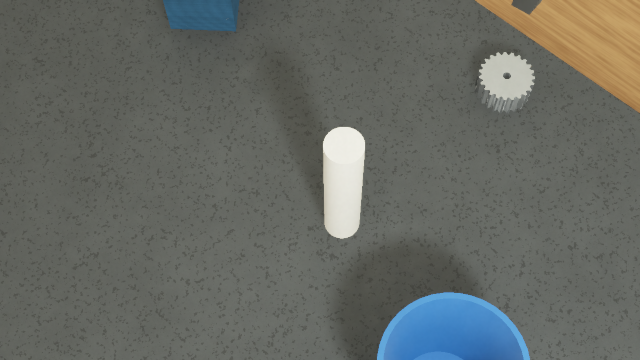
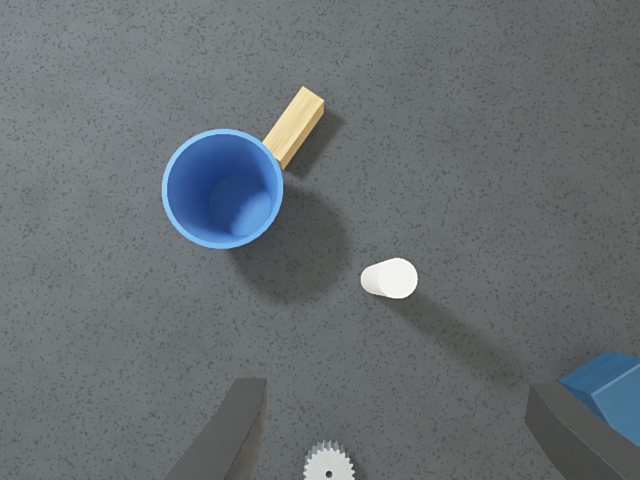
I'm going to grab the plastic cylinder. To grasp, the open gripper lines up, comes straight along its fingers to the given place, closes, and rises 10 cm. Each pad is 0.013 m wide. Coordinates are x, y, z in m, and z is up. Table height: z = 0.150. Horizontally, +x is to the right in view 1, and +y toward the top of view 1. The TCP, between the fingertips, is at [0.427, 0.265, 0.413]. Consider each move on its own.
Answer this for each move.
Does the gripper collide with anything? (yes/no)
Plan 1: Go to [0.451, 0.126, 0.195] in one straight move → yes
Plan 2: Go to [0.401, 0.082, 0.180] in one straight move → yes
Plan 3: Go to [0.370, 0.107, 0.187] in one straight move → yes
